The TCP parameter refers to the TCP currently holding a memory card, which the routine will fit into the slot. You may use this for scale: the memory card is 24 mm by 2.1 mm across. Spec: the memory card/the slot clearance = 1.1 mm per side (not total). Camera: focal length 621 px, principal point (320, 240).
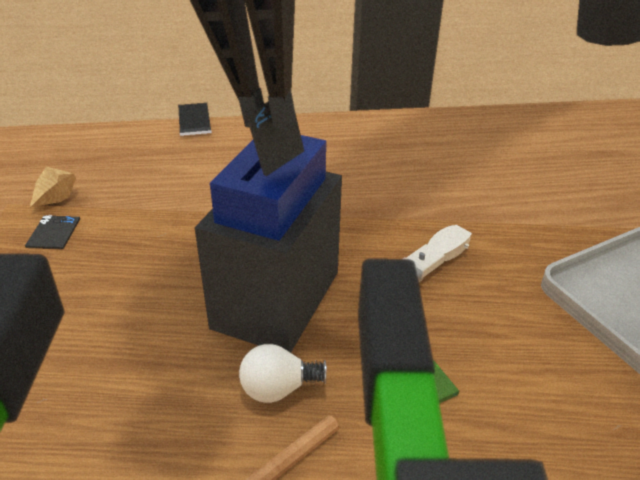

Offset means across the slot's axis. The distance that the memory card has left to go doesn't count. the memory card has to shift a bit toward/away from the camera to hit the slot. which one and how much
away, 3.7 mm

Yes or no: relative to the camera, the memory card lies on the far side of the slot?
No

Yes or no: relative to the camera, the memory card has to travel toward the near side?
No

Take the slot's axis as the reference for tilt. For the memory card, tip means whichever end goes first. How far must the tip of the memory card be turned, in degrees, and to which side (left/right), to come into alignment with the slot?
11 degrees, left

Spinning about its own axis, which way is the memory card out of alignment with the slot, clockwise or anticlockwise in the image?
It's out clockwise.

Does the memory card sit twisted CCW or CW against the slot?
It sits twisted 24° CW.

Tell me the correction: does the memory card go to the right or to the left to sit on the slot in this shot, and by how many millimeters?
To the left, 12.7 millimeters

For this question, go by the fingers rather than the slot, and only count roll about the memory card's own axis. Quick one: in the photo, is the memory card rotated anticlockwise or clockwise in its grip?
It's rotated clockwise in its grip.

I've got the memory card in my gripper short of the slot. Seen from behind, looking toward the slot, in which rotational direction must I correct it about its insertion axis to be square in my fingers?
Counter-clockwise

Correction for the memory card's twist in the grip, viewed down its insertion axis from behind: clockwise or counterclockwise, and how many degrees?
Counterclockwise 30°
